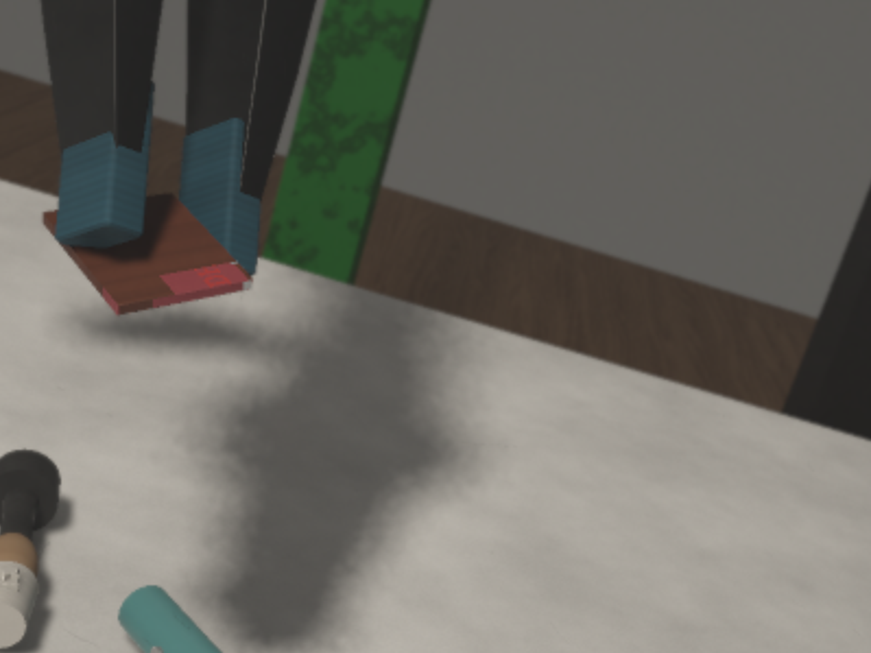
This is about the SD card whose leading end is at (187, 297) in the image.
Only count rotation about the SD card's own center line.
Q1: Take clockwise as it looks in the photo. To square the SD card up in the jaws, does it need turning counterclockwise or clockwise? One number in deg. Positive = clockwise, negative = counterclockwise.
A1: 28
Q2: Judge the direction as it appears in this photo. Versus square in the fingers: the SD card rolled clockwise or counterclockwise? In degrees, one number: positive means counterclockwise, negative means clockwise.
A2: 28
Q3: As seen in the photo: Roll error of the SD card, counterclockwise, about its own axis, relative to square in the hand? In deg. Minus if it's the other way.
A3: 28
